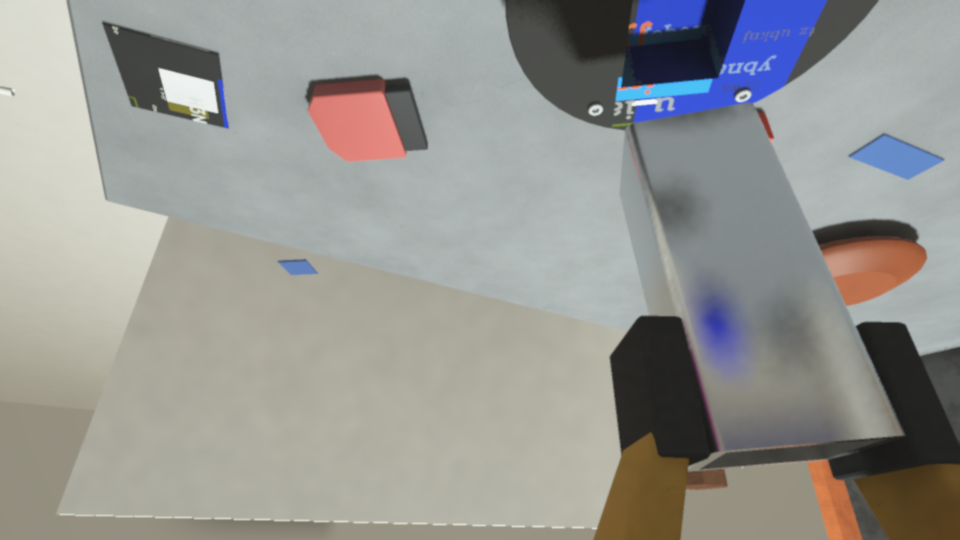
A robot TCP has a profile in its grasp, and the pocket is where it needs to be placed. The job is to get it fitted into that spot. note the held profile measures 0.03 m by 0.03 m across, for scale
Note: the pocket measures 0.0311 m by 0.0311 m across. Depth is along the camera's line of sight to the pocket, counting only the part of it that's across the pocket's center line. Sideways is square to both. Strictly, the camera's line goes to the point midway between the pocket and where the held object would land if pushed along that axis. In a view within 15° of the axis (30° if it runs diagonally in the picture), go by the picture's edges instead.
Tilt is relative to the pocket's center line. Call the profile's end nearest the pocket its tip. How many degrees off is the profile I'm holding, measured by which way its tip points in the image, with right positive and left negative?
-4°
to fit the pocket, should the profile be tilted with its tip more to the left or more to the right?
right
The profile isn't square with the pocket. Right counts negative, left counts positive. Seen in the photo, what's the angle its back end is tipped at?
-4°
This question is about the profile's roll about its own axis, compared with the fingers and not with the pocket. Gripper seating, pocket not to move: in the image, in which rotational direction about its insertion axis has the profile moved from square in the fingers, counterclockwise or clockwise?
Counterclockwise
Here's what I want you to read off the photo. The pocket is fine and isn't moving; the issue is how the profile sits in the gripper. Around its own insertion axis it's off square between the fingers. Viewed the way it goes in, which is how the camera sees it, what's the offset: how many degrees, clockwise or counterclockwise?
13 degrees counterclockwise
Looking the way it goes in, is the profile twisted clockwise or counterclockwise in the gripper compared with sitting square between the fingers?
It's twisted counterclockwise in the gripper.
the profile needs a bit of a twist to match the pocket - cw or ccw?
cw
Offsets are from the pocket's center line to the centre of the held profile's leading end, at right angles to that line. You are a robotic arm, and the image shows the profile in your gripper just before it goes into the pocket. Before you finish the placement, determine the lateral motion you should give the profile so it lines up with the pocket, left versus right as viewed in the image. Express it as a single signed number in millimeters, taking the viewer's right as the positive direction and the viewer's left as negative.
+6.7 mm
